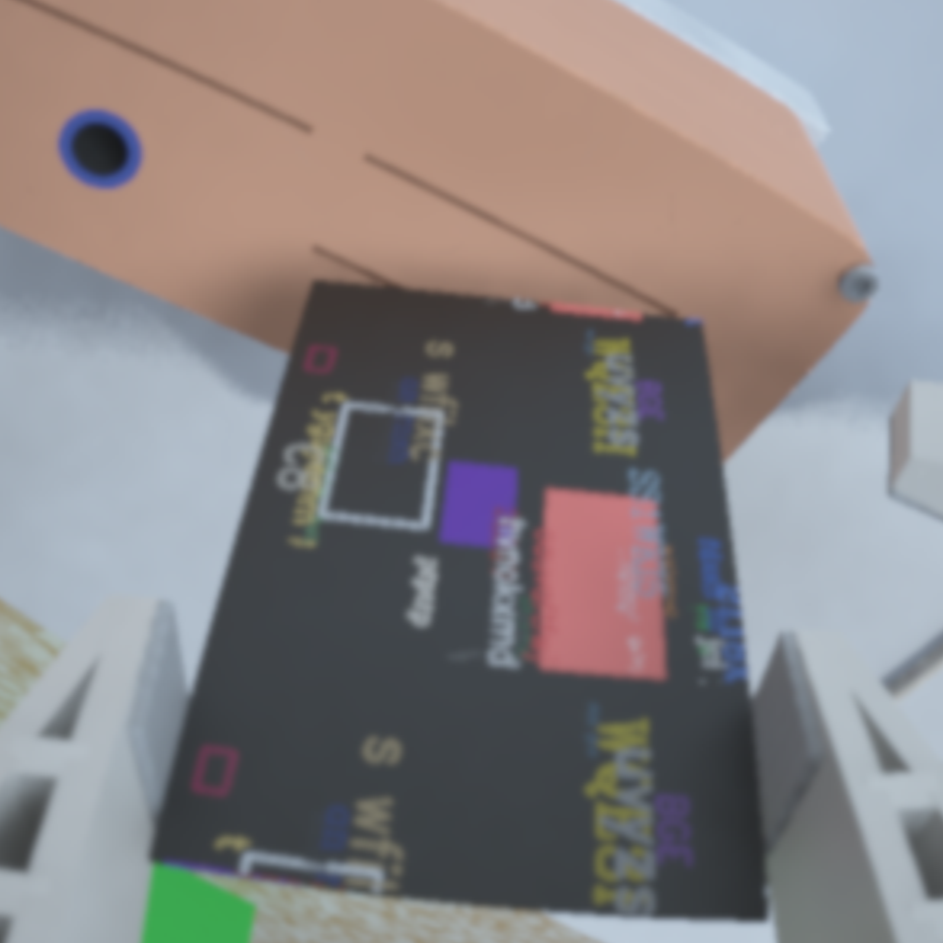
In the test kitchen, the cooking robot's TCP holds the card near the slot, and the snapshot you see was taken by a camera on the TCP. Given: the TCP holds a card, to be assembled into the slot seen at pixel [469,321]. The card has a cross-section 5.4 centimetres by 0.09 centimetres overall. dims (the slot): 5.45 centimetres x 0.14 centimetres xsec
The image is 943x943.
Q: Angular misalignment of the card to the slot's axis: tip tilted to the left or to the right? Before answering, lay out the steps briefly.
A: Tip at (508, 299)
50 mm back along its center line: (486, 582)
If it were straight, that would be at (506, 572)
The difference has a component of 18.8 px to the left
At about 9.72 px/mm, that's 18.8 / 9.72 = 1.9 mm
Its tail end leans asin(1.9 / 50) = 2° that way, so its tip points to the right
Answer: Right

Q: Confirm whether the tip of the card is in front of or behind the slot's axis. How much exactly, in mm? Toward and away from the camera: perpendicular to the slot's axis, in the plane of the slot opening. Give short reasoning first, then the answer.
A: Tip at (508, 299), slot at (469, 321)
Gap along the axis ≈ 16.4 mm
Pushed straight in, it lands at (508, 239)
Its miss has a component of 83.9 px toward the viewer
Scale that way ≈ 5.5 px/mm
Offset = 83.9 / 5.5 = 15.3 mm
Answer: In front, 15.3 mm

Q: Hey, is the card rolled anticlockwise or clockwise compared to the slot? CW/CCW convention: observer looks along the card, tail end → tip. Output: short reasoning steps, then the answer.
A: Across its tip, its midline runs from (322, 281) to (692, 320)
Matched to the slot, that would run from (340, 216) to (661, 378)
So it's rolled about 25° anticlockwise
Answer: Anticlockwise

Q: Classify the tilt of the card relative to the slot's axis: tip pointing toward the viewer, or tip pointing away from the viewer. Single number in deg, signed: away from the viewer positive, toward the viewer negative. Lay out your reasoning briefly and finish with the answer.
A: If it were straight, the card would be seen about 34° from end-on
It's seen about 36° from end-on
Its tail end leans 36 - 34 = 2° away from the viewer, so its tip points toward the viewer
Answer: -2
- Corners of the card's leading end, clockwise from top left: (322, 278), (692, 317), (691, 323), (322, 283)
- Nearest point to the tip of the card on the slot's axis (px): (466, 386)
